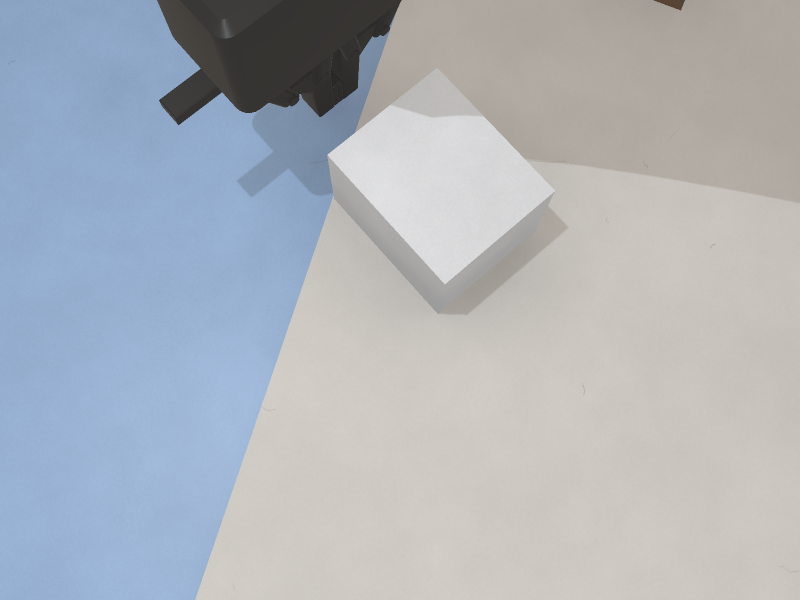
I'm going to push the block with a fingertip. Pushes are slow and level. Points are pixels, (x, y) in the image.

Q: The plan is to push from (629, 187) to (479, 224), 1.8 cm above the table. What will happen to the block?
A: It slides, and turns clockwise by about 30° (seen from above).
